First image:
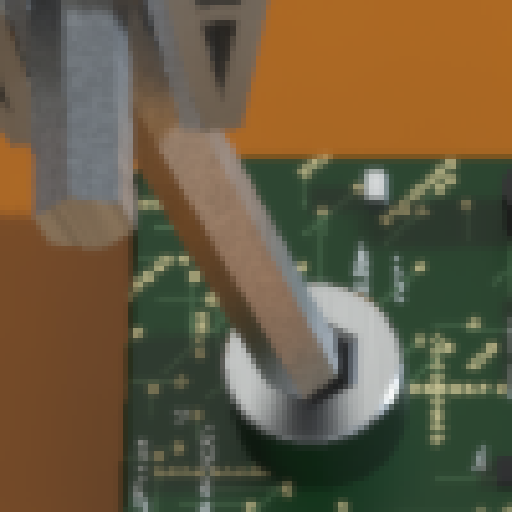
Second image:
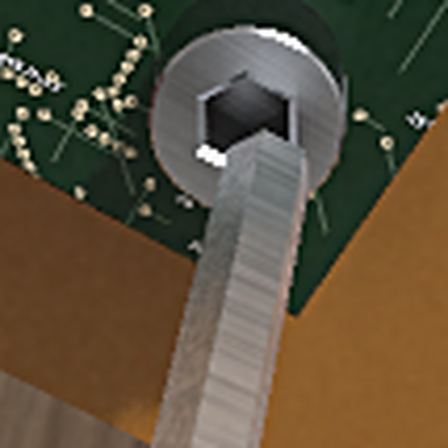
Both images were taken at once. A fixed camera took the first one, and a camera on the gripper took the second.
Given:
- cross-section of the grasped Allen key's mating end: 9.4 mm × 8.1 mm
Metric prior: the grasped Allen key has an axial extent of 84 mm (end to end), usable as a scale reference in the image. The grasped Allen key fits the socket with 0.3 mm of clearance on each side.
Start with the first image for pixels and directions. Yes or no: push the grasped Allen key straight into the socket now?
No. Swing the grasped Allen key's rear end 10° right and 2° closer to the camera, pivoting on its tip. Twist it 4° clockwise, as seen from its rear end. Shift the grasped Allen key 1.1 mm right and 3.0 mm farther from the camera. Then guide it straight in.
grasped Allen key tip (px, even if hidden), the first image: [302, 365]
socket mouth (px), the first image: [312, 360]
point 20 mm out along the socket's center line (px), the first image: [297, 273]
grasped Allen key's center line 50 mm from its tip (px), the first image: [170, 130]
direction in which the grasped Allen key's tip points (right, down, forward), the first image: [0.16, 0.33, 0.93]
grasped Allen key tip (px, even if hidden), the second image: [268, 167]
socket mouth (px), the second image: [246, 127]
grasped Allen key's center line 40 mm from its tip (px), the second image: [209, 431]
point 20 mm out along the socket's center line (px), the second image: [238, 216]
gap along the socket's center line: 4.9 mm
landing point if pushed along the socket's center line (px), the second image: [269, 146]
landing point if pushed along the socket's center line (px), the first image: [306, 385]
